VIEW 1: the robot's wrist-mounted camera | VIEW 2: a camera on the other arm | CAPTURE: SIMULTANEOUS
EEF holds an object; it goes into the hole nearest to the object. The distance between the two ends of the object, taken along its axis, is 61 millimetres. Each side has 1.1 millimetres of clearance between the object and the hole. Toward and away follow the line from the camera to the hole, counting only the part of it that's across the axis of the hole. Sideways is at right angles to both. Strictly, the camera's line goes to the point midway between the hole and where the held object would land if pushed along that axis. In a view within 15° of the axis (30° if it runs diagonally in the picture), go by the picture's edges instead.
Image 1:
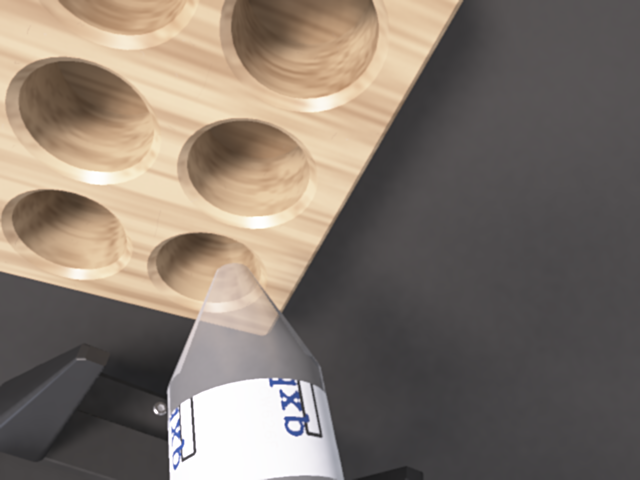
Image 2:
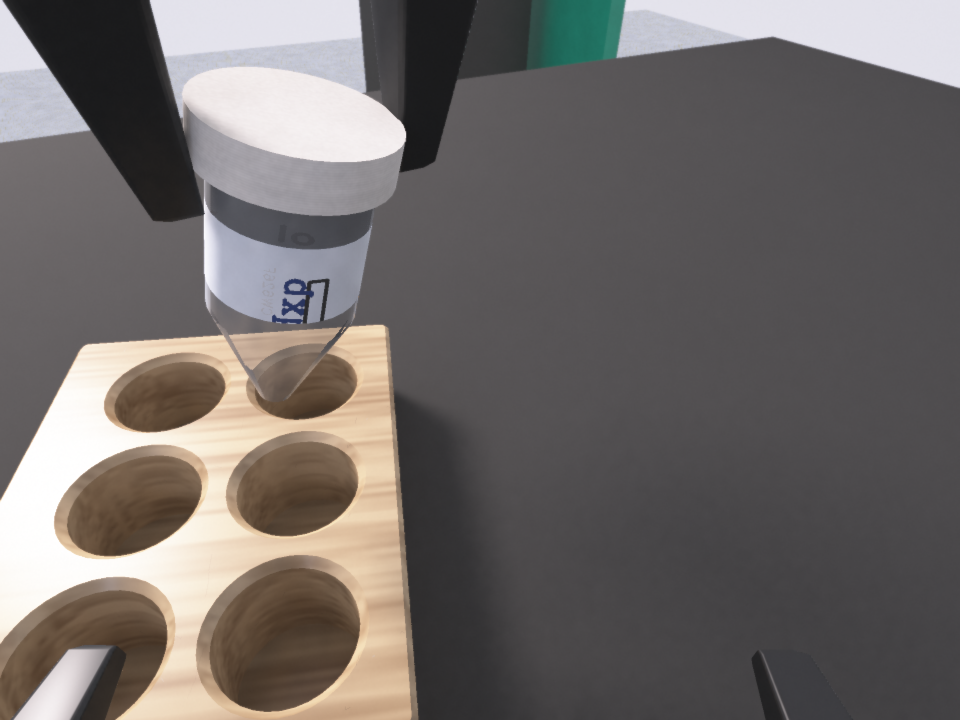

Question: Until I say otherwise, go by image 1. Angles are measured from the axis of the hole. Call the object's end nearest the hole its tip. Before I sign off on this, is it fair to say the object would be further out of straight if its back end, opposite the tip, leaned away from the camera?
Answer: Yes

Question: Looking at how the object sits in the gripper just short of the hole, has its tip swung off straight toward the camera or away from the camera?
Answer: Its tip has swung 5.2° toward the camera.

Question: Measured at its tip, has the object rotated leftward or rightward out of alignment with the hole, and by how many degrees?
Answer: Leftward, 12.9°
